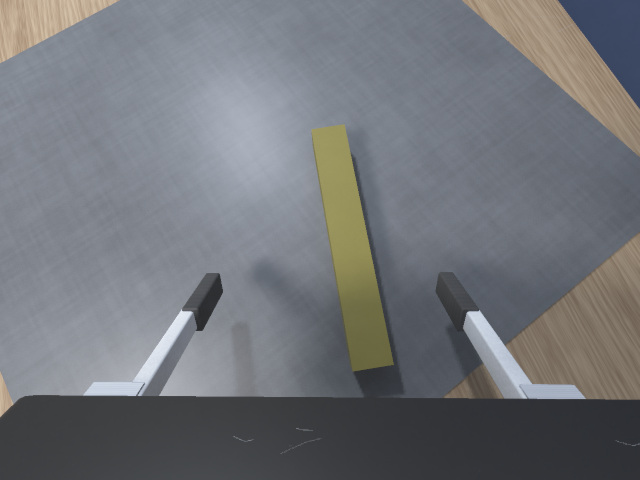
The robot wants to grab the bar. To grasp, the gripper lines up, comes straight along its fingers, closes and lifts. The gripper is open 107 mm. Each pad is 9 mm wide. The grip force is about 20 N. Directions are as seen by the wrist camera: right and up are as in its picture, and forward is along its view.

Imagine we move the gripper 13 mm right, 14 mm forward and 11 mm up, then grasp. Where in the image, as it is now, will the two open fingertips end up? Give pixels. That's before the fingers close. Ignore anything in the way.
(254, 259) and (450, 258)

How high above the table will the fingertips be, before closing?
13 mm

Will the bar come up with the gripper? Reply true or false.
true
